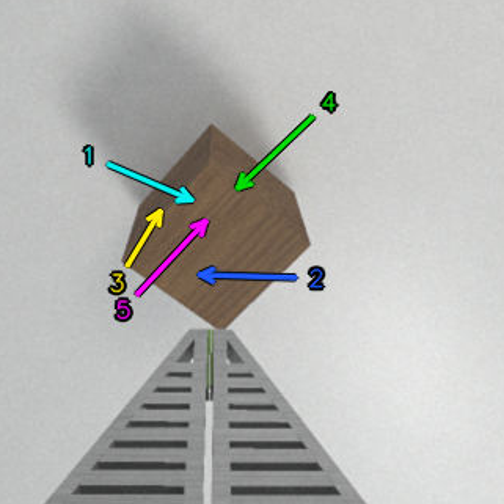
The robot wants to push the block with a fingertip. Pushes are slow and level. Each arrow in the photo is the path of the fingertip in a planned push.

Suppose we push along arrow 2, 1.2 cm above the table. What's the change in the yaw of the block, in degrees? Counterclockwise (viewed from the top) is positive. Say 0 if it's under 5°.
-30
